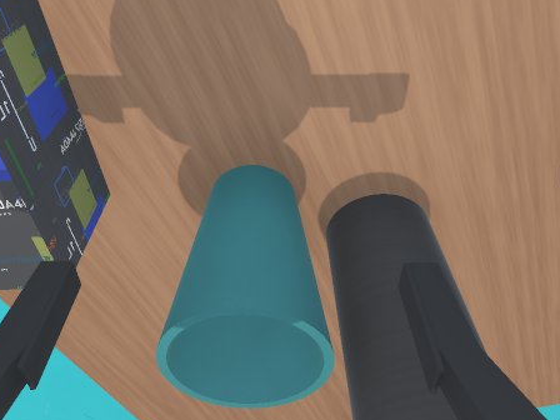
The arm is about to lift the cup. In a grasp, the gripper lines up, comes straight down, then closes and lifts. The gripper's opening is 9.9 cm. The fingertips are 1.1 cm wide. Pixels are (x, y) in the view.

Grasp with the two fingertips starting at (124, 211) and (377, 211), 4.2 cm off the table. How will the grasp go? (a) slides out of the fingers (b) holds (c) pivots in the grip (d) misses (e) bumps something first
a
